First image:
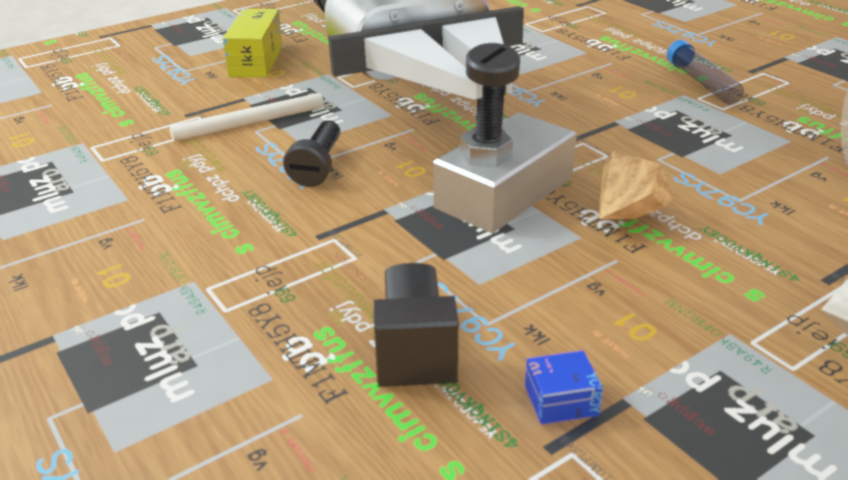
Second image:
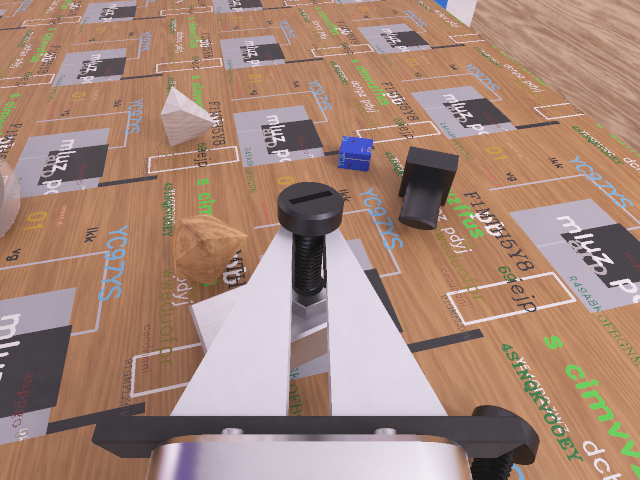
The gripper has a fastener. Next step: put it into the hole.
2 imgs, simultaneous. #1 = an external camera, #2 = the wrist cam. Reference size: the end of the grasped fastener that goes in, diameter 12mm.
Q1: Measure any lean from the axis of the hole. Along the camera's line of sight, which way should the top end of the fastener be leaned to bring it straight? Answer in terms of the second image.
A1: Toward the camera

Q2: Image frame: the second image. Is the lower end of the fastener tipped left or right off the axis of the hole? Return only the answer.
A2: Left

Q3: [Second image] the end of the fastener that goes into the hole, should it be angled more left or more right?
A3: right
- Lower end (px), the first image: [488, 134]
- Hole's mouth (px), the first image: [486, 137]
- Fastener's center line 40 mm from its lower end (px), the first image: [493, 56]
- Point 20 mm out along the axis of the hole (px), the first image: [488, 96]
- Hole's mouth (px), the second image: [307, 283]
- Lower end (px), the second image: [305, 281]
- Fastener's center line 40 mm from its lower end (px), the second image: [310, 199]
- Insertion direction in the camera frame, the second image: [0.00, 0.68, 0.74]
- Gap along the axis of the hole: 1 mm
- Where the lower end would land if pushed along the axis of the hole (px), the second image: [305, 283]
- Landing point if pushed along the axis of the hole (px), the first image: [488, 136]
